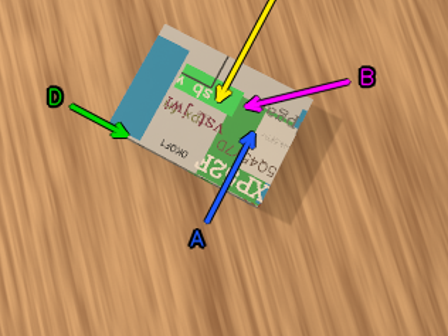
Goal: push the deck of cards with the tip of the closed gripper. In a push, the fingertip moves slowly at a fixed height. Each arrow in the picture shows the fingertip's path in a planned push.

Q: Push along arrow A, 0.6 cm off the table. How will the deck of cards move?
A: It slides, and turns counterclockwise by about 40° (seen from above).
